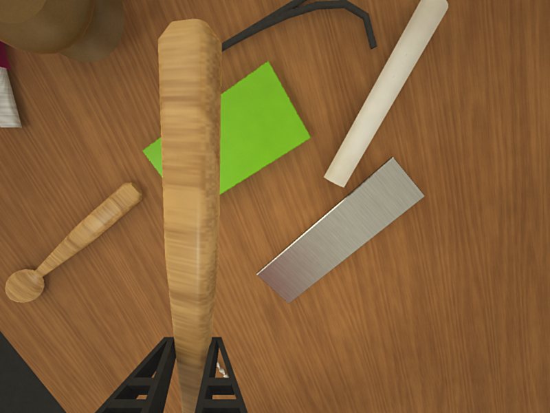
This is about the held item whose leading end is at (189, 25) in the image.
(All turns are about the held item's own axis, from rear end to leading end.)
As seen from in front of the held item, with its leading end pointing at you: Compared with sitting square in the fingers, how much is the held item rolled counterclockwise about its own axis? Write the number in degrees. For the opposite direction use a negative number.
-18

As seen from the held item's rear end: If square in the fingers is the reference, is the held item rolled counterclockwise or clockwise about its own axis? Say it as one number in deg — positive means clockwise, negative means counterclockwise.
-18
